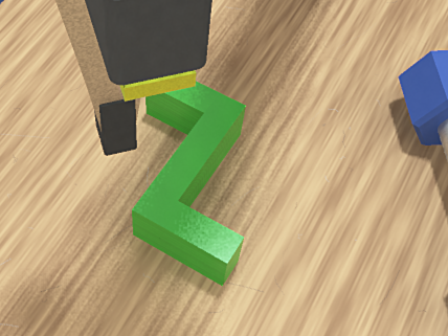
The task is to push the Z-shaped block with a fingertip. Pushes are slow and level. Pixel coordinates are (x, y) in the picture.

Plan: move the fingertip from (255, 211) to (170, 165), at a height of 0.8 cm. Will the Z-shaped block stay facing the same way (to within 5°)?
Yes
